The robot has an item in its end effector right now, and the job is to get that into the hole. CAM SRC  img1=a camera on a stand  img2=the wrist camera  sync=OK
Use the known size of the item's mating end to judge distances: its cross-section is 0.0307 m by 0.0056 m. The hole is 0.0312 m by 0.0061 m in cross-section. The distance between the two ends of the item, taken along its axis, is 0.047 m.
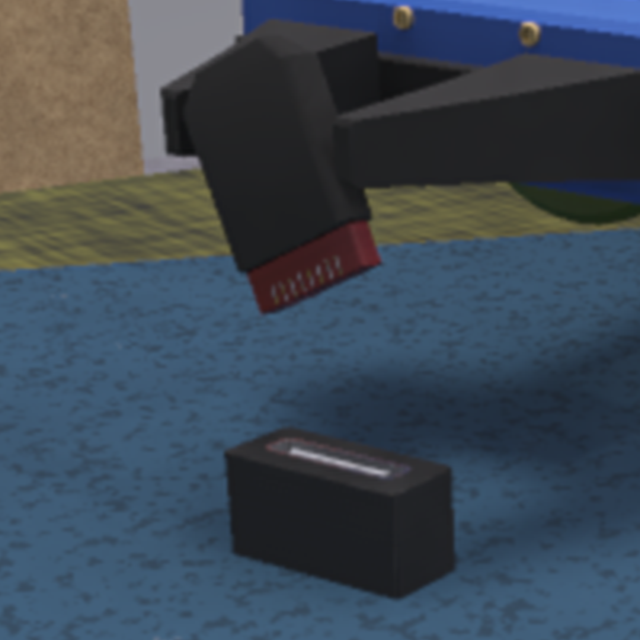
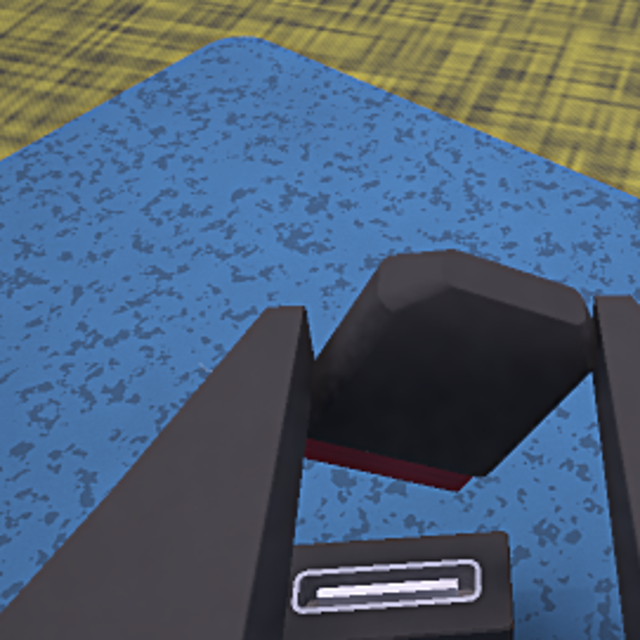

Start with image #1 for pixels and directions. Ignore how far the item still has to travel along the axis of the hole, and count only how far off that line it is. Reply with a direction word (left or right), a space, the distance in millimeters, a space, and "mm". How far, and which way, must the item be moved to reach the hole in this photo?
right 1.2 mm
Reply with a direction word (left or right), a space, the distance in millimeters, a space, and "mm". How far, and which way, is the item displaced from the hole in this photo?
left 1.2 mm
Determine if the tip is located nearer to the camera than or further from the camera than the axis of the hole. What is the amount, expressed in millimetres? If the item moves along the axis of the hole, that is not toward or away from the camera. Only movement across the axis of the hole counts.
nearer, 1.3 mm
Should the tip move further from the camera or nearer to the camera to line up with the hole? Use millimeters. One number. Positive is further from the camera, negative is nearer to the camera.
+1.3
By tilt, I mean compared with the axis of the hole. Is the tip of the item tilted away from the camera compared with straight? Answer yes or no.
no
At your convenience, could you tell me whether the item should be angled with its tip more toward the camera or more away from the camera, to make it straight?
Away
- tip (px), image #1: (320, 290)
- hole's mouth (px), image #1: (337, 458)
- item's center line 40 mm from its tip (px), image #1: (251, 91)
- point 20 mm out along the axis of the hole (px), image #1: (331, 362)
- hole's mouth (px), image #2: (387, 585)
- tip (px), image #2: (372, 458)
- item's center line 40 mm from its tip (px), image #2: (489, 318)
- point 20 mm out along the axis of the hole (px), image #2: (379, 522)
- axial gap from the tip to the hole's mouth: 35.1 mm
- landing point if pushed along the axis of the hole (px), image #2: (388, 576)
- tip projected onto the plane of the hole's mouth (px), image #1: (331, 460)
